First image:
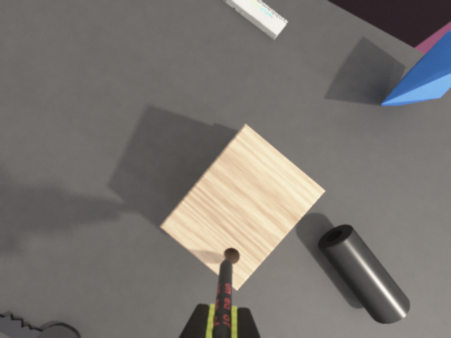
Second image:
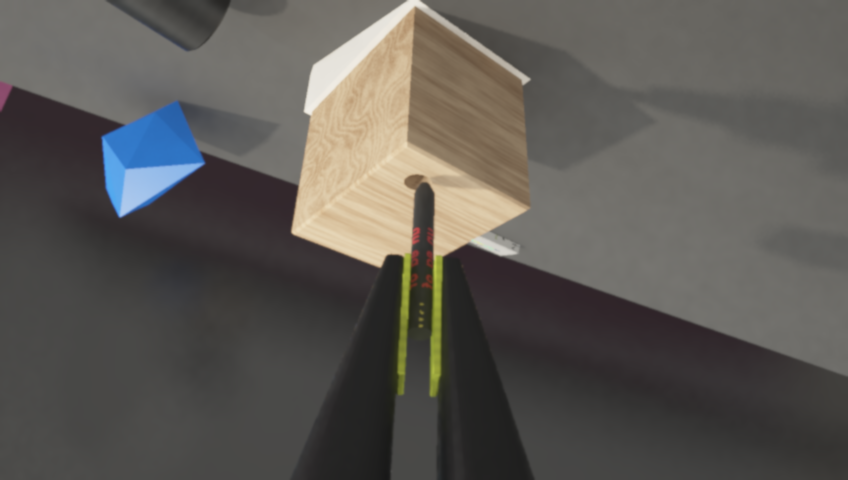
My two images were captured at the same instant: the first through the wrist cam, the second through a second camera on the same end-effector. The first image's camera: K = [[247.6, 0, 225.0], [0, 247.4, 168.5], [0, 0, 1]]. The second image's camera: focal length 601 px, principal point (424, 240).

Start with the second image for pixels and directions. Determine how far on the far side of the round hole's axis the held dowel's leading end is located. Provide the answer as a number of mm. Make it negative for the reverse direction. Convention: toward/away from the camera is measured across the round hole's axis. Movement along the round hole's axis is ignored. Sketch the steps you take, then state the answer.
The second image: tip at (424, 185), round hole at (417, 182)
The first image: tip at (226, 261), round hole at (231, 256)
Let g be the gap along the axis, d the offset away from the second image's camera, and s the offset to the right in the second image
s ≈ 1.8 mm
In the second image it looks 0.7 mm out along the axis: 0.81 g + 0.58 d = 0.7
In the first image it looks 2.3 mm out along the axis: 0.39 g - 0.92 d = 2.3
Solving: g = 2.0 mm, d = -1.6 mm
=> -1.6
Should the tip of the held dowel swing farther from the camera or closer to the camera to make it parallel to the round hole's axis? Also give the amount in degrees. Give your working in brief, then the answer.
If it were straight, the held dowel would be seen about 55° from end-on
It's seen about 45° from end-on
Its back end leans 55 - 45 = 10° closer to the camera, so its tip points farther from the camera
=> 10 deg closer
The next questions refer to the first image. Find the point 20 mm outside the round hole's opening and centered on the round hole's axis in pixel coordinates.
(230, 282)
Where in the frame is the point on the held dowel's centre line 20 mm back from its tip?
(223, 300)
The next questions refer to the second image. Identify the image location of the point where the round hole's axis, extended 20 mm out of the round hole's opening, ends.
(414, 254)
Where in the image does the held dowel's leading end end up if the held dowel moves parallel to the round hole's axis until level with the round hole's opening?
(425, 178)
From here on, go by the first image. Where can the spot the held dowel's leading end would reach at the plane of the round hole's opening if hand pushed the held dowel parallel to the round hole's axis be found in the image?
(226, 259)
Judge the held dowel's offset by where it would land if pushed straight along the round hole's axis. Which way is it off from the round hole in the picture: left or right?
Left
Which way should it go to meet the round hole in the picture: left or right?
Right
